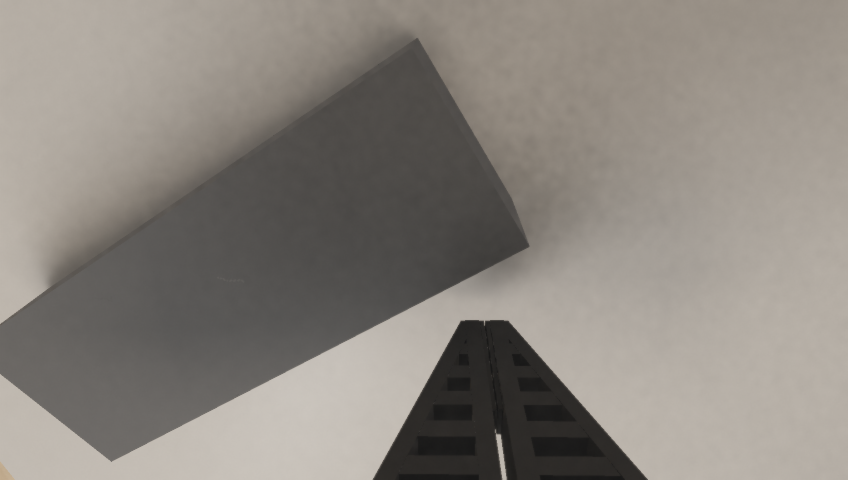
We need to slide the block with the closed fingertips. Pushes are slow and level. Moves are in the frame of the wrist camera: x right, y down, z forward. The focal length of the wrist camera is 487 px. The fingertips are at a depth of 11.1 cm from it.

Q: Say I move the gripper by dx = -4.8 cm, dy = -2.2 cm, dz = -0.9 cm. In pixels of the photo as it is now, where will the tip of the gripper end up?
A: [258, 234]

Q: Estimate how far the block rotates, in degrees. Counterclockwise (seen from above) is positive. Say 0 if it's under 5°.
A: 23
